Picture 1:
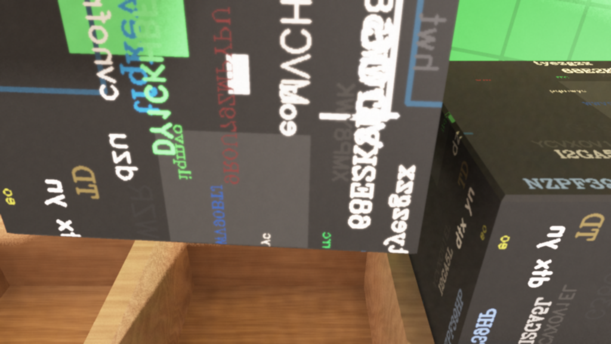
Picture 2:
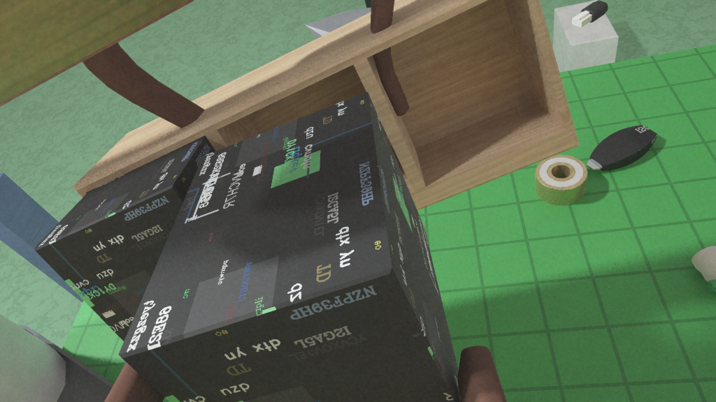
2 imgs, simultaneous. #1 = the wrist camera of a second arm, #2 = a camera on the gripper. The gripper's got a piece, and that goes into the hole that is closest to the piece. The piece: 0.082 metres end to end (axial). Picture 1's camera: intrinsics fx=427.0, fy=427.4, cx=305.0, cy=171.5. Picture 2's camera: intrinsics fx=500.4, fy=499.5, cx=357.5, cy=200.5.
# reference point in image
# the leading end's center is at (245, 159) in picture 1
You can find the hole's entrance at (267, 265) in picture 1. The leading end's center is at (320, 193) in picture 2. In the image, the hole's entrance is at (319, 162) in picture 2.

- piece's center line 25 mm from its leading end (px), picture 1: (239, 33)
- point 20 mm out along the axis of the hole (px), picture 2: (316, 184)
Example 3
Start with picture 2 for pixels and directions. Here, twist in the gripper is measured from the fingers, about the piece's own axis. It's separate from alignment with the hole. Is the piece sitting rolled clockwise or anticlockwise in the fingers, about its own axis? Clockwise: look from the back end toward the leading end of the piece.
anticlockwise
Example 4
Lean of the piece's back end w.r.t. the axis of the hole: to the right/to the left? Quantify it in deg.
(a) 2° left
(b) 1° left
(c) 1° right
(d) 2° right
d
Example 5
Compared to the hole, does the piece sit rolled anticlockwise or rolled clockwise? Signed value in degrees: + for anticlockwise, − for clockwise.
-3
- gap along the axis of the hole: 30.6 mm
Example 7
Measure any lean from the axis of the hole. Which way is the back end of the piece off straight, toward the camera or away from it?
Away from the camera, by 5°.
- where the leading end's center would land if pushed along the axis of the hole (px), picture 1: (255, 267)
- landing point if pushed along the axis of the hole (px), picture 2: (324, 157)
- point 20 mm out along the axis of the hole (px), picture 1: (263, 199)
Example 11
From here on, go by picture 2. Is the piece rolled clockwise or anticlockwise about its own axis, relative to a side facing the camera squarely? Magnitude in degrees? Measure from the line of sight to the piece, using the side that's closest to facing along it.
anticlockwise, 26°
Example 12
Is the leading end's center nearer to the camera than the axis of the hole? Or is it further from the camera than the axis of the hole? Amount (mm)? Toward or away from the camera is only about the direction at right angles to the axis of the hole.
nearer, 2.4 mm
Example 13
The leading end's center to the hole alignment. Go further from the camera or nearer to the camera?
further
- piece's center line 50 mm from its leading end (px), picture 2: (316, 295)
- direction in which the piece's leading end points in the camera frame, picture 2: [-0.04, -0.58, 0.82]
